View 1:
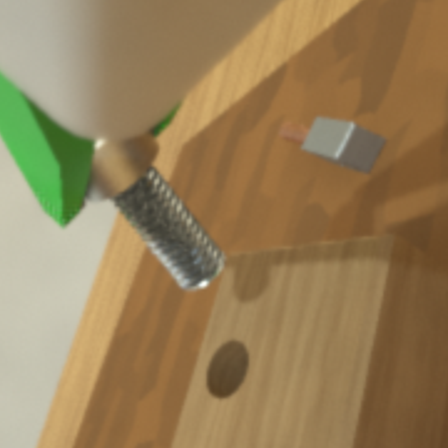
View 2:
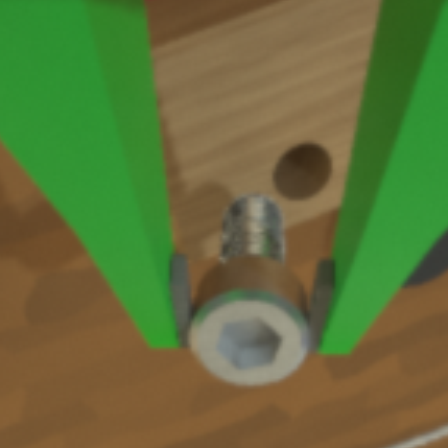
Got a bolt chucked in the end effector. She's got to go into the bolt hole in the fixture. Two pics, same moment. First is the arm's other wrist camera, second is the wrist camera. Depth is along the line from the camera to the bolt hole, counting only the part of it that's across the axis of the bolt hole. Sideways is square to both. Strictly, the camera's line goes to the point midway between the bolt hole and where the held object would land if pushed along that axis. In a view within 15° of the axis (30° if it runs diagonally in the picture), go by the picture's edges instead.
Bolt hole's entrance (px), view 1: [226, 368]
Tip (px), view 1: [203, 271]
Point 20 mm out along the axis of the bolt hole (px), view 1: [156, 333]
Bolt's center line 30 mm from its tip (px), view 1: [121, 169]
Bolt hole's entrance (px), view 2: [302, 172]
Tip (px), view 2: [253, 218]
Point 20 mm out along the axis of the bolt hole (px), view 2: [339, 217]
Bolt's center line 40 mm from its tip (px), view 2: [249, 341]
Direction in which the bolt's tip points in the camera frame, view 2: [0.06, -0.59, 0.80]
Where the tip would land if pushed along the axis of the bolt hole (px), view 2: [229, 181]
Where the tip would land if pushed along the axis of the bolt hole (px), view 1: [258, 302]

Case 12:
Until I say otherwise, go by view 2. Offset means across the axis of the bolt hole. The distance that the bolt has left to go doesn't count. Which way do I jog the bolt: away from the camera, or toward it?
away

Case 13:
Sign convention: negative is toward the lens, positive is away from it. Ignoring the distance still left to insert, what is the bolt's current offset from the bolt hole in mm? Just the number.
-9.3

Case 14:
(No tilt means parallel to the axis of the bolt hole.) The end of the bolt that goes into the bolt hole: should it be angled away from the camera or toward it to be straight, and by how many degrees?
Toward the camera, 12°

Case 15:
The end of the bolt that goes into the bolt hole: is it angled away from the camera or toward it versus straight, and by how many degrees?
Away from the camera, 12°

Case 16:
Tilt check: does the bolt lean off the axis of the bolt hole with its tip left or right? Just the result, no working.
Right

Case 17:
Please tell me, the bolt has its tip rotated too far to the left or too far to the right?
Too far to the right.
